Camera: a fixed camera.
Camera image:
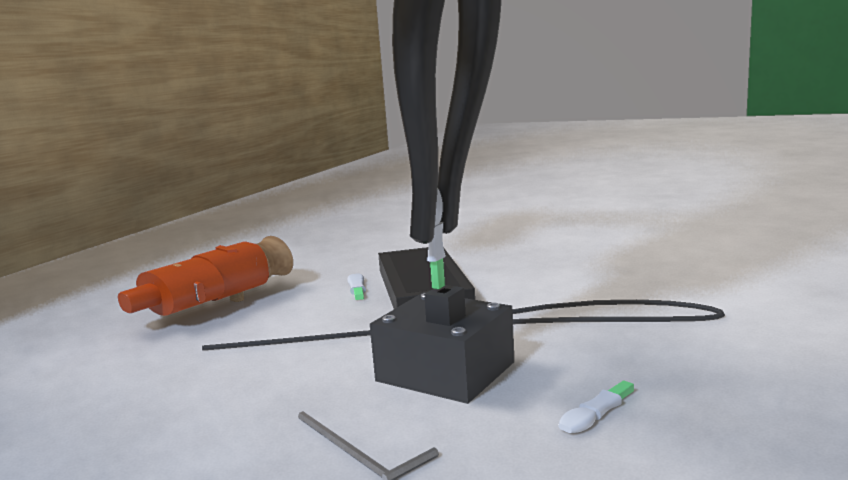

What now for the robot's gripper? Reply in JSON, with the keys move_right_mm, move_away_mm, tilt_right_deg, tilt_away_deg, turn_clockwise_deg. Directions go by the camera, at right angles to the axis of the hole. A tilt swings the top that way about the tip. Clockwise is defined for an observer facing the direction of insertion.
{"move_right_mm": 2.1, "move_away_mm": 0.3, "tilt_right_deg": 0, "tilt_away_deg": 0, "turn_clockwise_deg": 0}
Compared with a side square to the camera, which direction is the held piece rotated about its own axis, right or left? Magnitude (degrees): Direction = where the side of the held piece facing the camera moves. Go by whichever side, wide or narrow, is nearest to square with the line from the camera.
Hard to tell from this view: probably between 54° left and 15° left. I'd look again from closer, or from another side.
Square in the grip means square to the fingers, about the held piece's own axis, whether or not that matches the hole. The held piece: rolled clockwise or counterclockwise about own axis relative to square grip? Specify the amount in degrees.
Hard to tell from this view: probably between 25° clockwise and 14° counterclockwise. A closer look or another angle would help.
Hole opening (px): [444, 290]
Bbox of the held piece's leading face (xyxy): [431, 284, 445, 289]
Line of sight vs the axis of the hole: 71°
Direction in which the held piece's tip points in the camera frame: [0.07, 0.96, 0.26]
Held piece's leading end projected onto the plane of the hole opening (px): [438, 291]
